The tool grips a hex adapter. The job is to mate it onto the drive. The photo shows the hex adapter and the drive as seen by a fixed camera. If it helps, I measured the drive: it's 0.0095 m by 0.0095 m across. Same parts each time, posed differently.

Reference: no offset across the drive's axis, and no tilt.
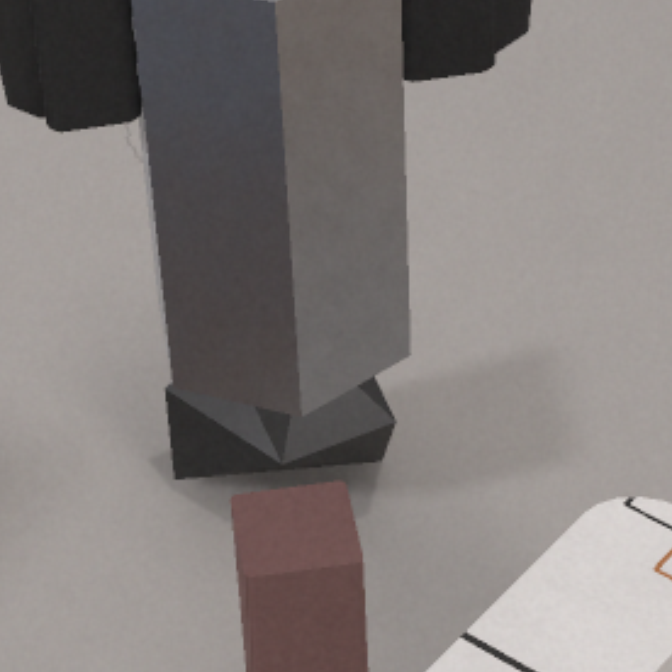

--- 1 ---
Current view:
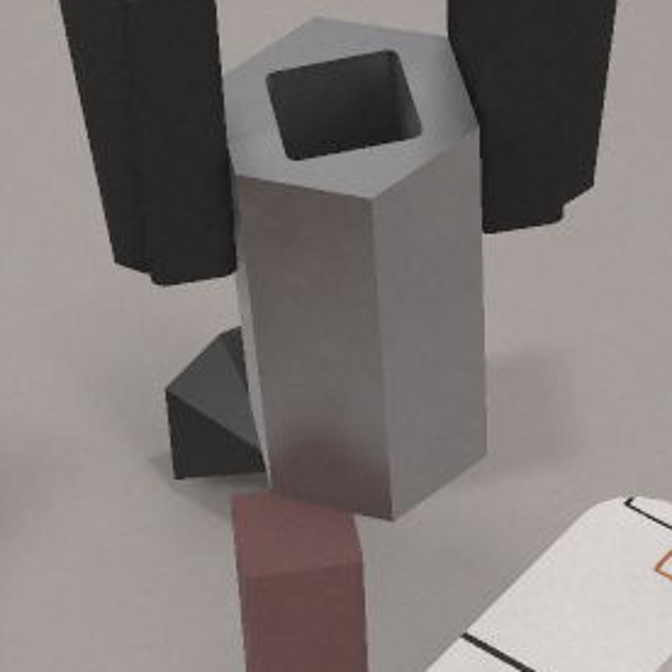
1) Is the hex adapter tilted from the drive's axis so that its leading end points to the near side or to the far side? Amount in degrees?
far side, 6 degrees

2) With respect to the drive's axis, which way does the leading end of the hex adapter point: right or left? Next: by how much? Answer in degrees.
right, 1 degree

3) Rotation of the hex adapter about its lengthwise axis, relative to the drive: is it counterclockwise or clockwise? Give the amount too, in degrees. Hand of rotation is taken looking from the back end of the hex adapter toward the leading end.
counterclockwise, 2 degrees
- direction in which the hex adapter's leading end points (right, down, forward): [0.17, 0.66, 0.74]

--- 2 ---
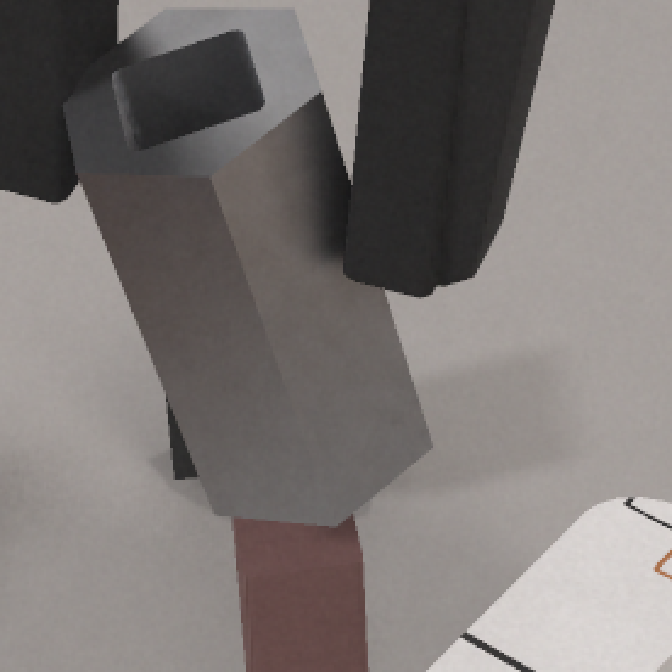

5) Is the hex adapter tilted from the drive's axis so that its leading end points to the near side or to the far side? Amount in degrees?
far side, 2 degrees

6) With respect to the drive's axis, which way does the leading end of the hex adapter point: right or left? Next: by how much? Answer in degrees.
right, 11 degrees

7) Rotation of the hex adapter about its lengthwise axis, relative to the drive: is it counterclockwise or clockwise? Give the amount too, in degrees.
counterclockwise, 2 degrees
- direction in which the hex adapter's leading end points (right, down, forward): [0.34, 0.68, 0.65]

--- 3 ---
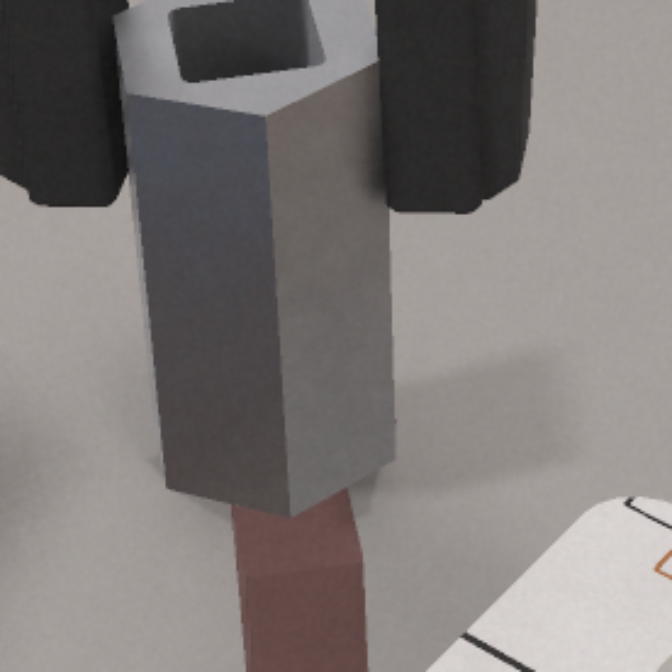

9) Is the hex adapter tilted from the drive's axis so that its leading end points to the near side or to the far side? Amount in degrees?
near side, 3 degrees

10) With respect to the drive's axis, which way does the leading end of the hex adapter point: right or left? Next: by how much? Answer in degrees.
0 degrees

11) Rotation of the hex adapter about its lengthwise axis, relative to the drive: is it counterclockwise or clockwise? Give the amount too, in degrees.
0 degrees
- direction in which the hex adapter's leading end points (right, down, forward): [0.13, 0.76, 0.63]

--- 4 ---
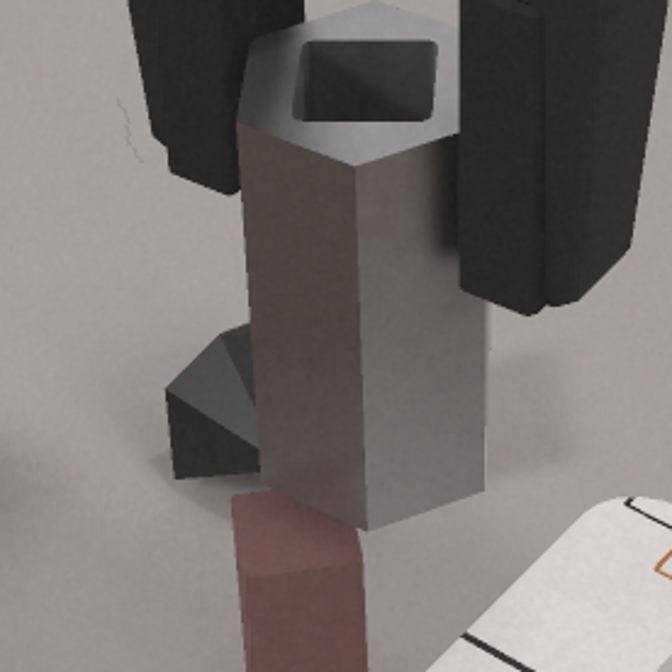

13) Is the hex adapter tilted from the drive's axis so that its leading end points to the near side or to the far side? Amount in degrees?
0 degrees

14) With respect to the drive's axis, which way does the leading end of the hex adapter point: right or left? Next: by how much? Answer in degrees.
0 degrees

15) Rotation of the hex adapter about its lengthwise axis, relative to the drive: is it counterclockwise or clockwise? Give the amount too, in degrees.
clockwise, 13 degrees
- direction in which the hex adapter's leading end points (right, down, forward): [0.13, 0.73, 0.67]

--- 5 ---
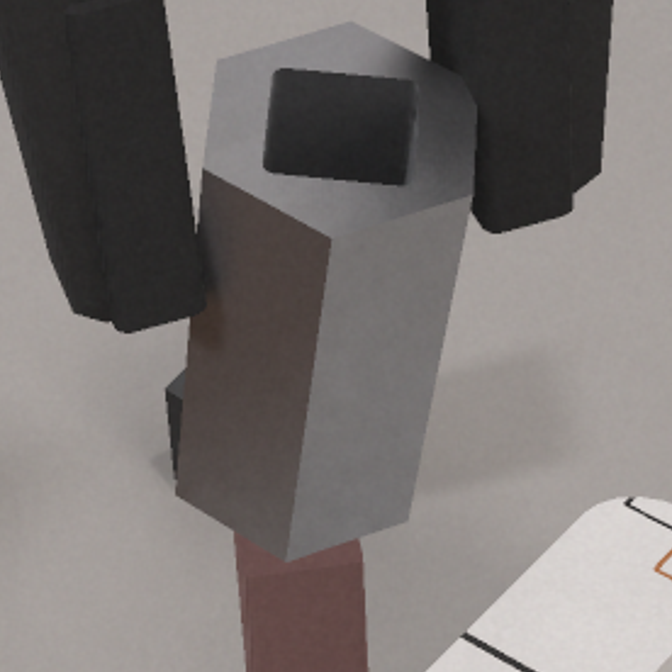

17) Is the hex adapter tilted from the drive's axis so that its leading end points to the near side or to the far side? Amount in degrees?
far side, 9 degrees

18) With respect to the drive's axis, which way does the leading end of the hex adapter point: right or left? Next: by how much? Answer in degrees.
left, 7 degrees

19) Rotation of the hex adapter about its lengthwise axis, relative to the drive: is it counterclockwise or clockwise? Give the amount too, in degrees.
clockwise, 12 degrees
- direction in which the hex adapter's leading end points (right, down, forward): [0.02, 0.62, 0.79]

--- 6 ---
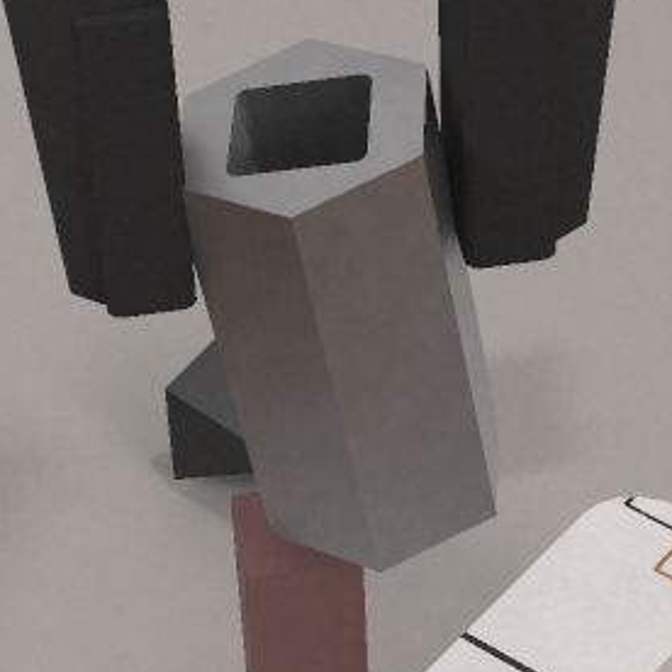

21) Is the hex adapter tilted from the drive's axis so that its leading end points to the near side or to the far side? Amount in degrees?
far side, 1 degree

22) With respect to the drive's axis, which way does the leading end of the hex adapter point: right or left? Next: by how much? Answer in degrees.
right, 8 degrees

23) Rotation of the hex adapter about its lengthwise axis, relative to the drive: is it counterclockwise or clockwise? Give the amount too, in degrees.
clockwise, 12 degrees
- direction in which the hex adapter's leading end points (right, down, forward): [0.28, 0.70, 0.65]

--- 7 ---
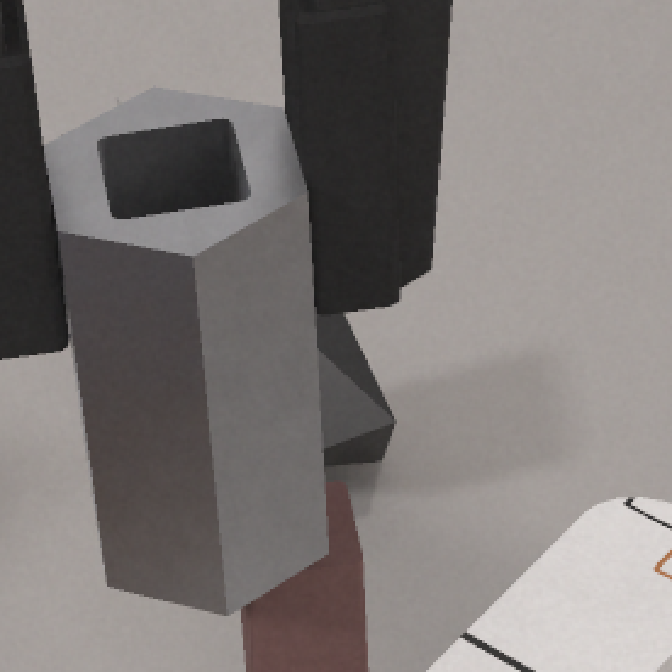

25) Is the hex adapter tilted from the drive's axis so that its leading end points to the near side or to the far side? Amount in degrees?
0 degrees

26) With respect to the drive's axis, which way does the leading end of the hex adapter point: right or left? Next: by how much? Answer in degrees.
0 degrees

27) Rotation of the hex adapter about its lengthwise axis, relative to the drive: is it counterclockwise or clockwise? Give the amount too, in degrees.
counterclockwise, 2 degrees
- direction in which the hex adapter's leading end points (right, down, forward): [0.14, 0.73, 0.67]
